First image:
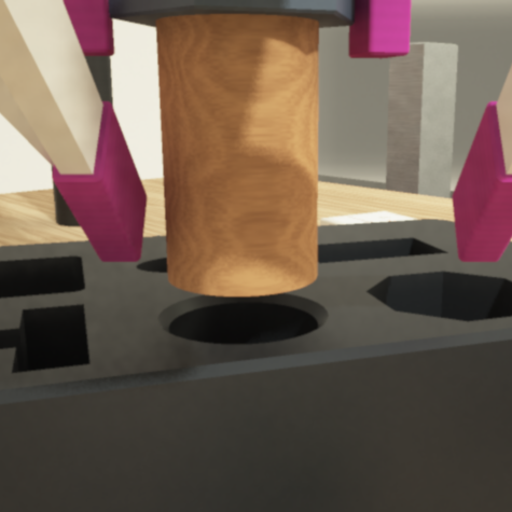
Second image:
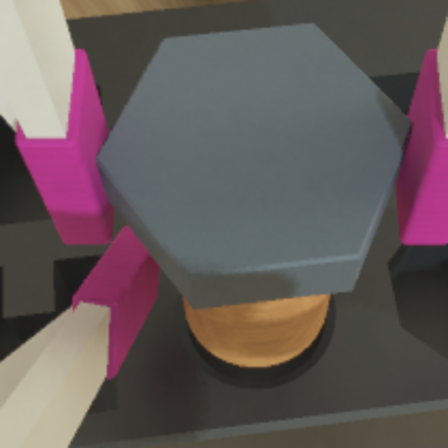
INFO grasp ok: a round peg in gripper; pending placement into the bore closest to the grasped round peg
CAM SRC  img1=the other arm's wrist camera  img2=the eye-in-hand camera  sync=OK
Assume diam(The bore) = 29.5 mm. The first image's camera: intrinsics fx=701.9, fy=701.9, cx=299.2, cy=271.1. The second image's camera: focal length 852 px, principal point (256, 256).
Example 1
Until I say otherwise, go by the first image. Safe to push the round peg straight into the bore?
Yes. It's lined up and straight, so push it straight in.
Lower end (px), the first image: (243, 275)
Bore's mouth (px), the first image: (243, 314)
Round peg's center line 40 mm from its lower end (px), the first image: (238, 60)
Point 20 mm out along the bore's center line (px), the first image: (241, 214)
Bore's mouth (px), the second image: (255, 311)
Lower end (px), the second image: (255, 298)
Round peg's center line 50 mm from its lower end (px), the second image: (255, 170)
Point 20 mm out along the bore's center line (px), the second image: (255, 273)
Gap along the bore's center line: 8.1 mm
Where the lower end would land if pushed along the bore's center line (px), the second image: (255, 312)
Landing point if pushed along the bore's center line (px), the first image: (244, 315)
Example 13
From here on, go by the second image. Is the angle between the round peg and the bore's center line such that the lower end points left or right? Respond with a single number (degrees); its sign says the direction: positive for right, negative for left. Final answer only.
0
